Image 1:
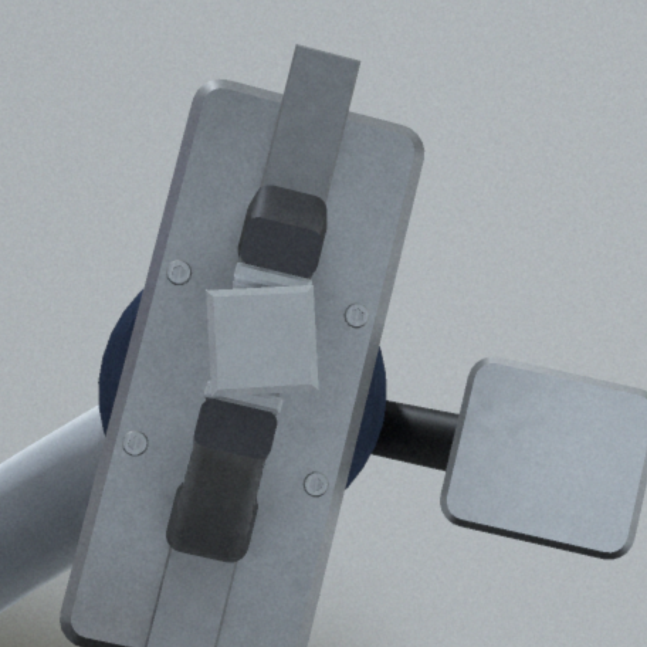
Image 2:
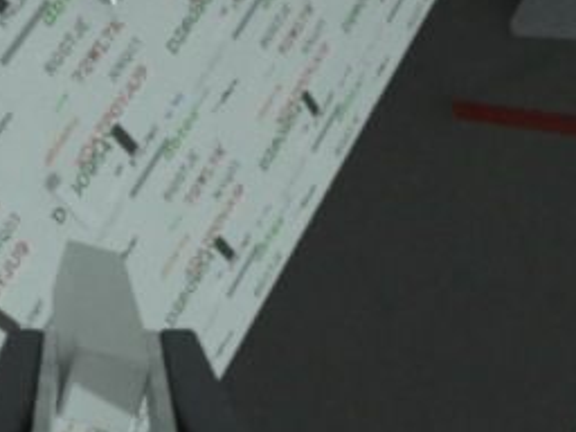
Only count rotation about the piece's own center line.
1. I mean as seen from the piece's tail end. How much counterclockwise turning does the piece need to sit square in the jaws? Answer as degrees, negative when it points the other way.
17
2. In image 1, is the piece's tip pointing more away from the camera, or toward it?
toward
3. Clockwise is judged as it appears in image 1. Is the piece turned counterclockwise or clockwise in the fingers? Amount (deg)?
17° counterclockwise
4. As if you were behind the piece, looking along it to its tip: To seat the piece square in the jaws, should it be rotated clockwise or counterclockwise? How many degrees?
17° counterclockwise
